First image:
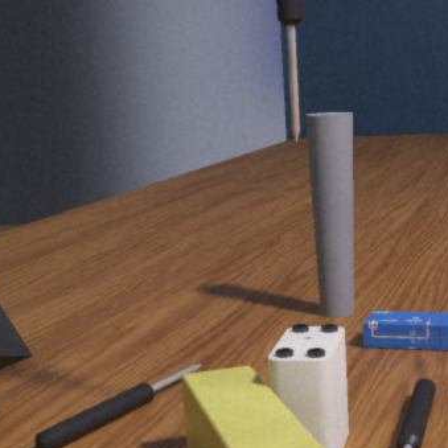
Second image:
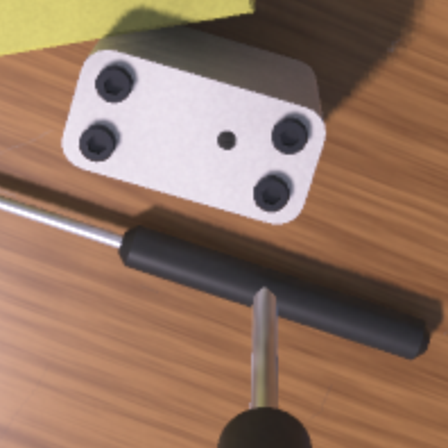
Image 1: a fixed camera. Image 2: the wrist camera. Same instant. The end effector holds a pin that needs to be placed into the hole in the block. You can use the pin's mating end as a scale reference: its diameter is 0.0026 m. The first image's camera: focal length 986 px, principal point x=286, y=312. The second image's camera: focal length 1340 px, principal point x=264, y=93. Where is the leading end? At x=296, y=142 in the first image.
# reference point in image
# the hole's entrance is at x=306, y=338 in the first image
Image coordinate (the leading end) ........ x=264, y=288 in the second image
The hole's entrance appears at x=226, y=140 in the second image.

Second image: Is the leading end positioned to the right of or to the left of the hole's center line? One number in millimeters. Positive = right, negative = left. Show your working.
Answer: Leading end at x=264, y=288, hole at x=226, y=140
Gap along the axis ≈ 62.5 mm
Pushed straight in, it lands at x=264, y=142
Its miss has a component of 37.8 px right
Scale that way ≈ 6.4 px/mm
Offset = 37.8 / 6.4 = 5.9 mm
Final answer: 5.9
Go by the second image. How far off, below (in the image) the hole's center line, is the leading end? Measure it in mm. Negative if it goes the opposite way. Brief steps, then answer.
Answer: Leading end at x=264, y=288, hole at x=226, y=140
Gap along the axis ≈ 62.5 mm
Pushed straight in, it lands at x=264, y=142
Its miss has a component of 2.5 px toward the bottom of the picture
Scale that way ≈ 6.22 px/mm
Offset = 2.5 / 6.22 = 0.4 mm
Final answer: 0.4
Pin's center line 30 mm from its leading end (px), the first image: x=291, y=43
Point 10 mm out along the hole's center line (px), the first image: x=305, y=308
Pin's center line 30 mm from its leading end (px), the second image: x=264, y=411
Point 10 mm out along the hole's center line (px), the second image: x=225, y=157
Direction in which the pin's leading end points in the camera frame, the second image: [0.00, -0.22, 0.98]
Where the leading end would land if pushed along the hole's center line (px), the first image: x=305, y=333
